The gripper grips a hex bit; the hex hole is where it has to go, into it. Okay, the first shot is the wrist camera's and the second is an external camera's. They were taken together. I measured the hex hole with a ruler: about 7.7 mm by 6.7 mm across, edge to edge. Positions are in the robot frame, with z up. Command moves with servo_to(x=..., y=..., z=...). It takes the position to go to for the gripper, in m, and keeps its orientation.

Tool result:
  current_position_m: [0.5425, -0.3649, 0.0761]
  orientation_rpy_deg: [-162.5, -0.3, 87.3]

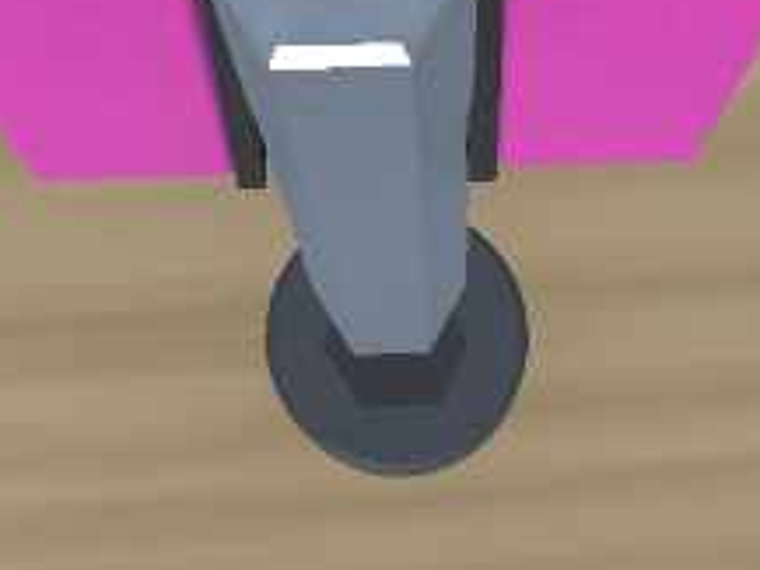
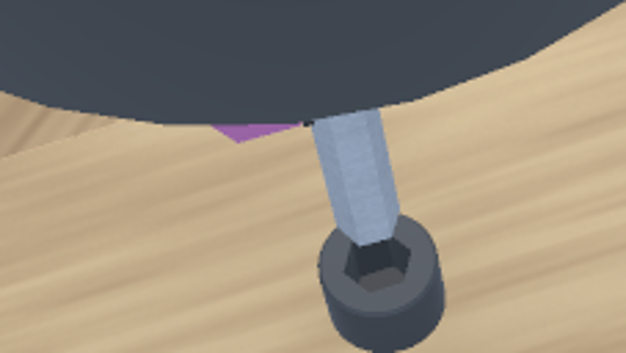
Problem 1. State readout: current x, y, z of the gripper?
[0.5425, -0.3649, 0.0761]

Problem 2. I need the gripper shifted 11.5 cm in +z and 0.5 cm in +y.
servo_to(x=0.5425, y=-0.3599, z=0.1911)
